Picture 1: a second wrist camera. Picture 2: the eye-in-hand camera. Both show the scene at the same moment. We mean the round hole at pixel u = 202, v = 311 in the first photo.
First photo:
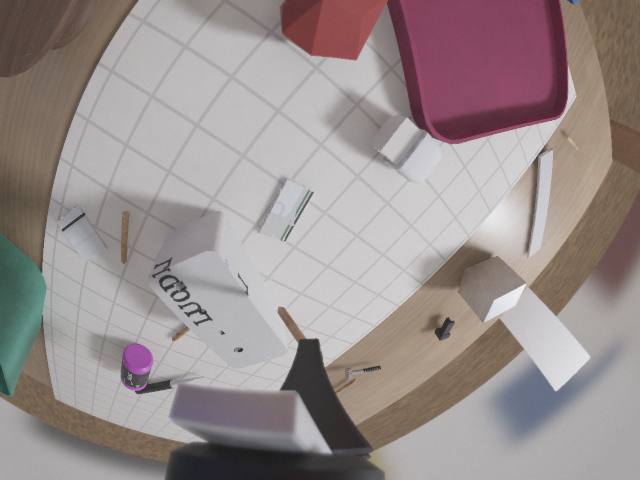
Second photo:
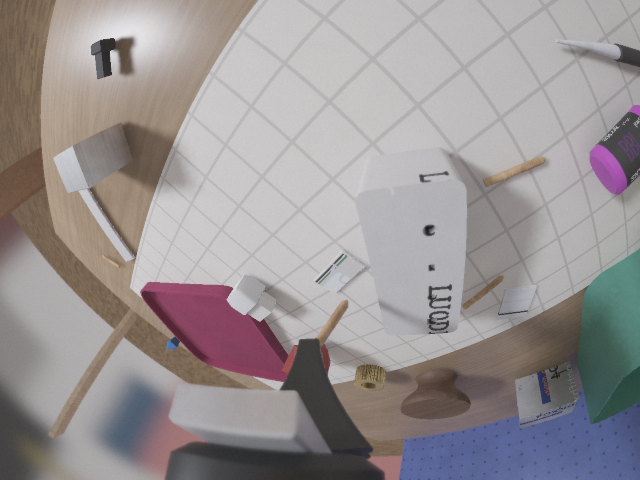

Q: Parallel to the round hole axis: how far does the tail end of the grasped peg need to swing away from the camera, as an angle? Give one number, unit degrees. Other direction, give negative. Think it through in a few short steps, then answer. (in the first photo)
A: Tip at [279, 307]
20 mm back along its center line: [299, 336]
If it were straight, that would be at [285, 342]
The difference has a component of 3.2 px nearer to the camera
At about 1.47 px/mm, that's 3.2 / 1.47 = 2.2 mm
Its tail end leans asin(2.2 / 20) = 6° that way, so its tip points further from the camera
=> 6
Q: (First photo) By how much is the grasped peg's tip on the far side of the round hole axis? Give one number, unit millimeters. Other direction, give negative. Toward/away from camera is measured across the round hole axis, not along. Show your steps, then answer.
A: The first photo: tip at [279, 307], round hole at [202, 311]
The second photo: tip at [347, 300], round hole at [432, 297]
Let g be the gap along the axis, d the offset away from the first photo's camera, and s the offset to the right in the first photo
s ≈ 36.9 mm
In the first photo it looks -6.8 mm out along the axis: 0.74 g + 0.66 d - 0.12 s = -6.8
In the second photo it looks -1.8 mm out along the axis: 0.75 g - 0.56 d - 0.34 s = -1.8
Solving: g = 6.3 mm, d = -10.7 mm
=> -10.7
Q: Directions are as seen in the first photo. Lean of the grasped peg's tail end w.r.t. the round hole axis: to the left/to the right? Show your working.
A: Tip at [279, 307]
20 mm back along its center line: [299, 336]
If it were straight, that would be at [285, 342]
The difference has a component of 13.7 px to the right
At about 2.41 px/mm, that's 13.7 / 2.41 = 5.7 mm
Its tail end leans asin(5.7 / 20) = 17° that way, so its tip points to the left
=> Right
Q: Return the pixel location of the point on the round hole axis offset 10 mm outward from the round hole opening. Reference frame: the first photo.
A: [200, 327]
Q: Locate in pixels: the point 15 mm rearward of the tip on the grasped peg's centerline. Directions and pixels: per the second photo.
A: [330, 325]
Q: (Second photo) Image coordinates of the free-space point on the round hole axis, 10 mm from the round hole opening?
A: [433, 315]
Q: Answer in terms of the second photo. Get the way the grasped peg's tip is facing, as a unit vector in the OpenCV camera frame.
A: [0.52, -0.56, 0.64]
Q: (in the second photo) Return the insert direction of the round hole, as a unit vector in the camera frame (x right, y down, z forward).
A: [0.24, -0.59, 0.77]
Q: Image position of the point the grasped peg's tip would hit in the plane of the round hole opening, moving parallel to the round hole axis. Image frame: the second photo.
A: [349, 290]
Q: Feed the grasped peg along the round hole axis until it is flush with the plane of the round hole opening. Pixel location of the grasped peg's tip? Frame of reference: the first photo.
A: [277, 297]
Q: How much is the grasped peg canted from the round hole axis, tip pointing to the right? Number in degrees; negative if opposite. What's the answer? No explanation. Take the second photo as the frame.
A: 18
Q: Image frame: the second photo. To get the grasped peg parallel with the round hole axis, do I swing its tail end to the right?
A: Yes
